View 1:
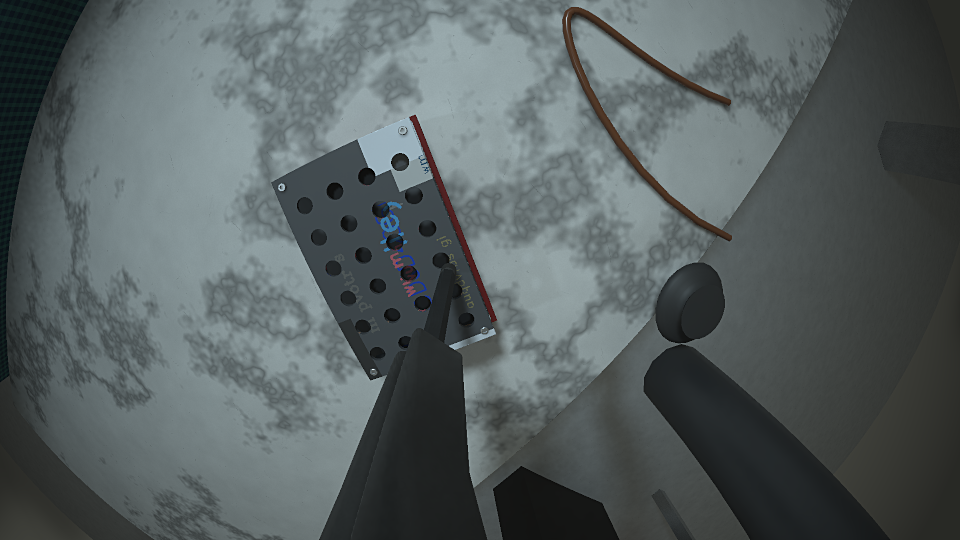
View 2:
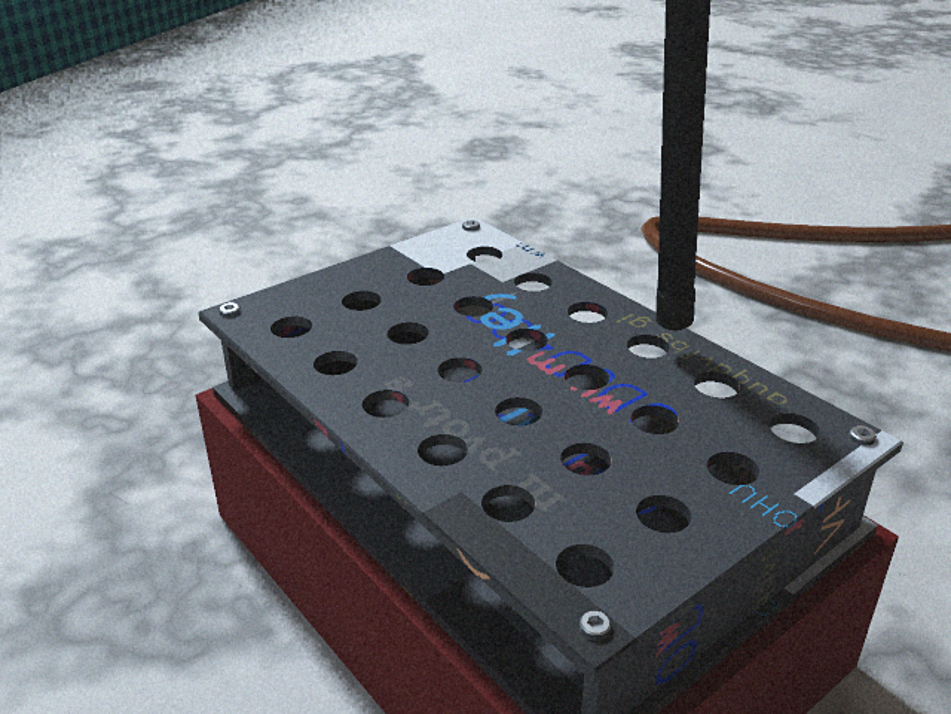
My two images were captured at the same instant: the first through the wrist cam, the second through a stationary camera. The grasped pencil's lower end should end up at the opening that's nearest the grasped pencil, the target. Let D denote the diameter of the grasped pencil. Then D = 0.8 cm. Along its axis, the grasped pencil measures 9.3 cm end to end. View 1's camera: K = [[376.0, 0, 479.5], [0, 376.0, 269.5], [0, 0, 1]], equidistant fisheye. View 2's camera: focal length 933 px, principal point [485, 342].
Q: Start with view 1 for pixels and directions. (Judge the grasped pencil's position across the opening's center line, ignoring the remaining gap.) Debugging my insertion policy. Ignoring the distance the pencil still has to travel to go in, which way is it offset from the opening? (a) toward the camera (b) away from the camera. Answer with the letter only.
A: b
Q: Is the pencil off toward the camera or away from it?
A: away
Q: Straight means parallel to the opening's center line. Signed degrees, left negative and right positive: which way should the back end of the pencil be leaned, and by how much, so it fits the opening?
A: +6.6°
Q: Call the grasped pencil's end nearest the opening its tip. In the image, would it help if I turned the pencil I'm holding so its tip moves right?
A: No
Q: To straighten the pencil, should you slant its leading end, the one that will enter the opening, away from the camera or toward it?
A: away
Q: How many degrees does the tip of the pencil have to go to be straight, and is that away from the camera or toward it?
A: 2.5°, away from the camera
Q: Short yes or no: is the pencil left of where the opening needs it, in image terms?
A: No
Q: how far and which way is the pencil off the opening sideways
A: 3.9 mm right
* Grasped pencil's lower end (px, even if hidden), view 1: [449, 269]
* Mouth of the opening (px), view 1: [441, 260]
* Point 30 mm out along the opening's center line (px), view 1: [441, 277]
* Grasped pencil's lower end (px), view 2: [674, 322]
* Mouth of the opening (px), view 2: [648, 346]
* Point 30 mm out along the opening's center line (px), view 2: [662, 221]
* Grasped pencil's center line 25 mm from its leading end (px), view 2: [678, 220]
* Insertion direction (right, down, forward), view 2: [0.00, 0.84, 0.54]
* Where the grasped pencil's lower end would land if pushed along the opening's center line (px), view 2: [671, 349]
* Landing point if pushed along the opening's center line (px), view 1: [448, 266]
